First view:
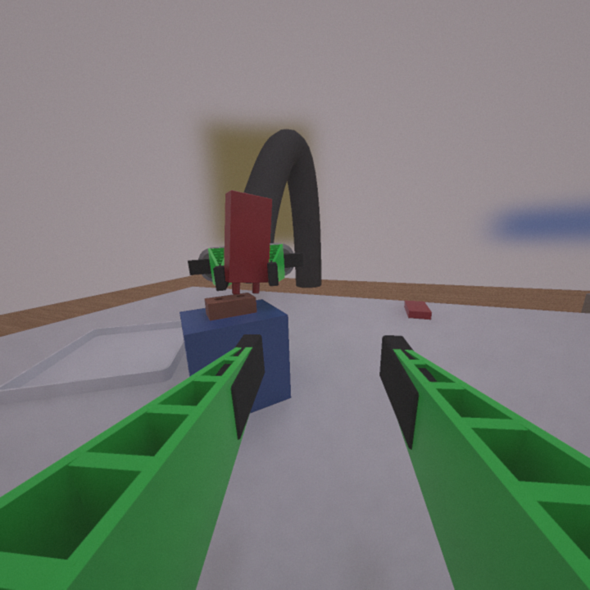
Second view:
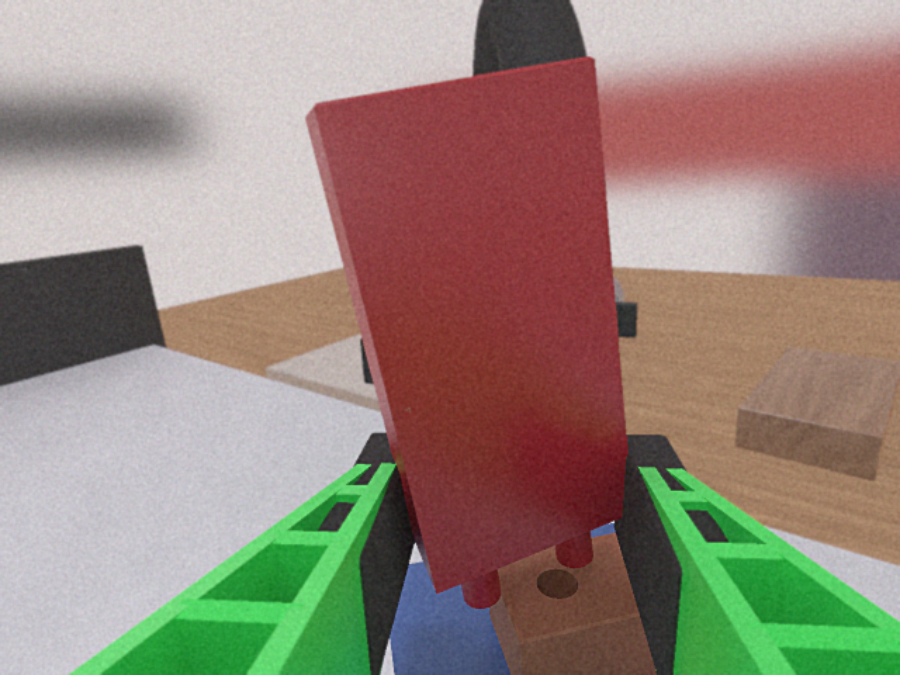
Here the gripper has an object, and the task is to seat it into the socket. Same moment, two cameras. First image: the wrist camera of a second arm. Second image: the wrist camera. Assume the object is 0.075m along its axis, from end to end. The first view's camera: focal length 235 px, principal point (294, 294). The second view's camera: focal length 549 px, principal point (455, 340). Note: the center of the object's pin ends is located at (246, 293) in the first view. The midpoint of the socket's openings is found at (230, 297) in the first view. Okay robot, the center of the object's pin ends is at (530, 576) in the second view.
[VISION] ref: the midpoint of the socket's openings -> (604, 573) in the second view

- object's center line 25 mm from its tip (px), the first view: (247, 262)
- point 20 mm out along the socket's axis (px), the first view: (227, 272)
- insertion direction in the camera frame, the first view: [0.03, 0.97, 0.24]
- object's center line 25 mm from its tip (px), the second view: (507, 446)
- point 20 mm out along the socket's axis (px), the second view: (606, 467)
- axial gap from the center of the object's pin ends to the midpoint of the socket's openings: 1.5 mm
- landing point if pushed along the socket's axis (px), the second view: (530, 583)
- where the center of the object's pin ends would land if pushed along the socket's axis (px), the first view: (246, 295)
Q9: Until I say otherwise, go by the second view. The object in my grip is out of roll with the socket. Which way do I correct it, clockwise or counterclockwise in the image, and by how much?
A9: Clockwise, by 6°.
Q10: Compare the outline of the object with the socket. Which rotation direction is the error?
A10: Counterclockwise
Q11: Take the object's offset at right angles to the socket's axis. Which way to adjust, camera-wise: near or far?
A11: Far.
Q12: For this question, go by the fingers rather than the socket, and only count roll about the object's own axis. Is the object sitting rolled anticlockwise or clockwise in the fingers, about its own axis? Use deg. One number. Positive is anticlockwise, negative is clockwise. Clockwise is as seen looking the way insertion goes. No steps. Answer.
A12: 24
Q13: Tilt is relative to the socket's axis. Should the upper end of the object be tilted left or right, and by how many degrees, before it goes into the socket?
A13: Right, 6 degrees
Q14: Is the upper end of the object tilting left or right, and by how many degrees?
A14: Left, 6 degrees
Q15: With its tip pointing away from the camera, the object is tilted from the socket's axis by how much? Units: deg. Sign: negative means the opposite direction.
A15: 5
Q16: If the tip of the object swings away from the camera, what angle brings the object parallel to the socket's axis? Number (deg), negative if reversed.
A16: -5
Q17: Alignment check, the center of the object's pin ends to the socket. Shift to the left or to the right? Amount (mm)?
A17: right, 12.2 mm
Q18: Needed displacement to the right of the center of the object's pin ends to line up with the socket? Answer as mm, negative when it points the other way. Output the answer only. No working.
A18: 12.2
